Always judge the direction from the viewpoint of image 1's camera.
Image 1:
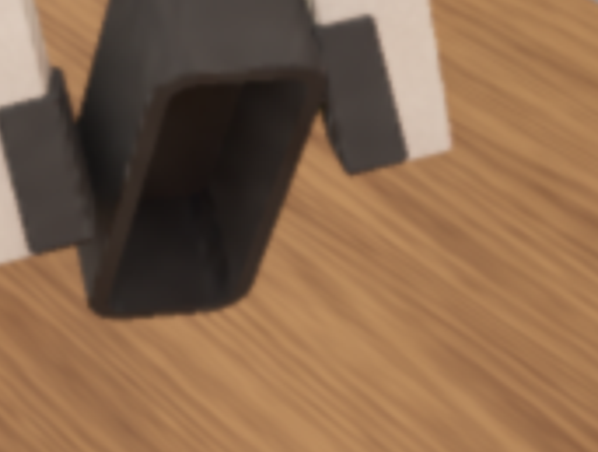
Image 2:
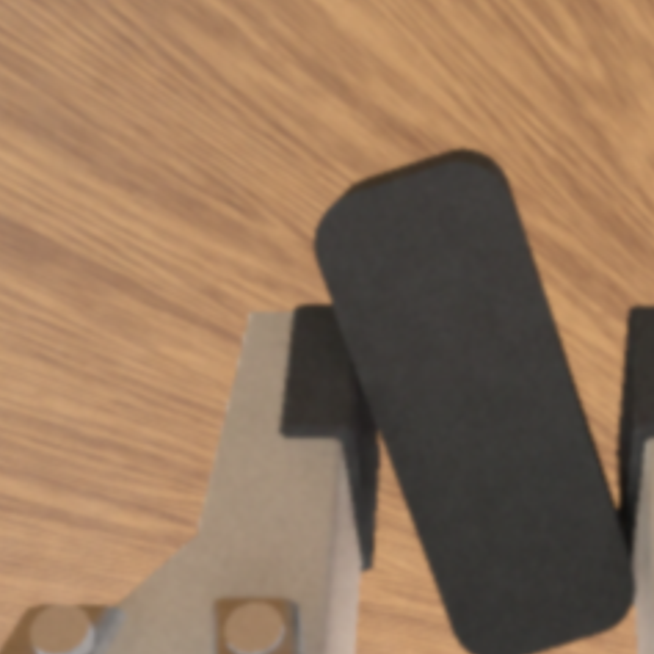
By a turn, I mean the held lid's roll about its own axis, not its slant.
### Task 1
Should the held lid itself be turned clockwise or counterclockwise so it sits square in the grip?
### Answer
counterclockwise
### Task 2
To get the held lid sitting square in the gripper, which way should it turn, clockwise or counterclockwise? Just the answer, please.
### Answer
counterclockwise
